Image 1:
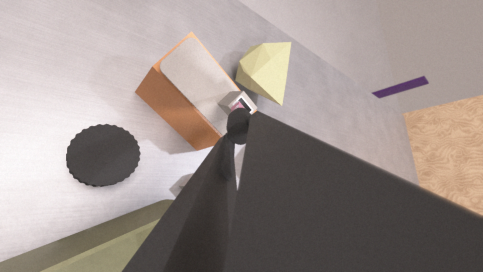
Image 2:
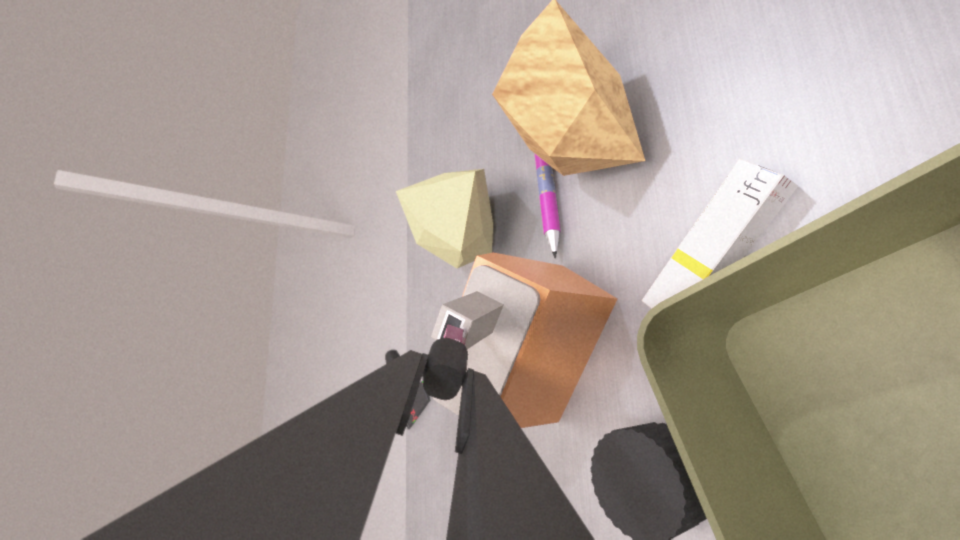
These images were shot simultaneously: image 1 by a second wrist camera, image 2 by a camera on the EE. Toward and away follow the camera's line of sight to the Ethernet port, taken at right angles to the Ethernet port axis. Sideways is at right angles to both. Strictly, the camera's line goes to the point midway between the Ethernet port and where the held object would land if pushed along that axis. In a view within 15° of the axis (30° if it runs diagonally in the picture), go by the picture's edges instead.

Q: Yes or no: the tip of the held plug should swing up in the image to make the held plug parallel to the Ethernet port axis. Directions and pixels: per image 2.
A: No

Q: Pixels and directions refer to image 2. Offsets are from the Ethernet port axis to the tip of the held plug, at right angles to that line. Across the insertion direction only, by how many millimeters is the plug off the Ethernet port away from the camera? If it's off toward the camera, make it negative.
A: -2 mm

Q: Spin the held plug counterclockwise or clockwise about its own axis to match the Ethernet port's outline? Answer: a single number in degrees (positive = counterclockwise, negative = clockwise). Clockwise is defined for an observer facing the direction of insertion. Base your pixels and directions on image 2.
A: -0.4

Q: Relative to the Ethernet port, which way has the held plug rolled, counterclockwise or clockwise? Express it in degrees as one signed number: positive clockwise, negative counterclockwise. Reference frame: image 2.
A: -0.4

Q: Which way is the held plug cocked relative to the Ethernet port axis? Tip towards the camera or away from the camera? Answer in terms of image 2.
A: Away

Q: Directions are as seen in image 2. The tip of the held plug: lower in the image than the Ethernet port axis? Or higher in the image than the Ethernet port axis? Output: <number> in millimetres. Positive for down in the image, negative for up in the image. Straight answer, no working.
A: 4

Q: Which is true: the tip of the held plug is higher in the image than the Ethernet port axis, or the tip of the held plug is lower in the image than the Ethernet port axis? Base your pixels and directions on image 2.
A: Lower
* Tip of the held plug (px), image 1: [240, 110]
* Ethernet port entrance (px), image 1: [243, 107]
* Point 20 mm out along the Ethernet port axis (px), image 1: [253, 109]
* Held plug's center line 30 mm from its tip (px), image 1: [240, 130]
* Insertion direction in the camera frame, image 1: [-0.31, -0.19, 0.93]
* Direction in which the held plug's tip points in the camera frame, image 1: [0.00, -0.47, 0.88]
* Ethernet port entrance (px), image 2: [450, 329]
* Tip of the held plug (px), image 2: [451, 339]
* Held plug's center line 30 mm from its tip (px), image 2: [443, 376]
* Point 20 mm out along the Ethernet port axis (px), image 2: [425, 342]
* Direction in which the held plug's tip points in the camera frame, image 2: [0.02, -0.26, 0.97]
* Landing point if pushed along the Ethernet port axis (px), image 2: [457, 335]
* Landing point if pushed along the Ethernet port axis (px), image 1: [238, 109]
